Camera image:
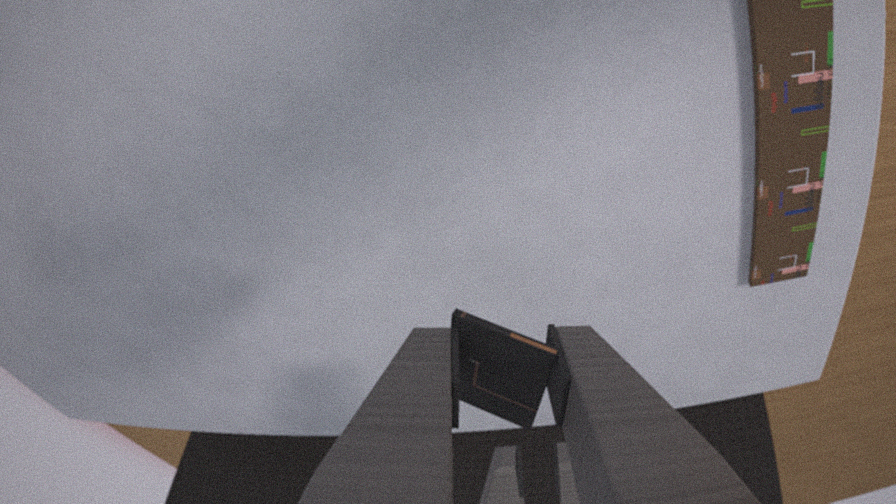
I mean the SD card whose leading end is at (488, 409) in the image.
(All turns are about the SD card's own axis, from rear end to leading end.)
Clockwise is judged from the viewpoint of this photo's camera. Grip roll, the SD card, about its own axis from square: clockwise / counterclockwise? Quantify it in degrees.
27° clockwise

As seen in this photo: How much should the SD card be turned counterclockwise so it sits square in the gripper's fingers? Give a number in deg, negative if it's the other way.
27

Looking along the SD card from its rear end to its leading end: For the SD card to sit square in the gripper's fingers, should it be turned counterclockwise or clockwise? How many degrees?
27° counterclockwise
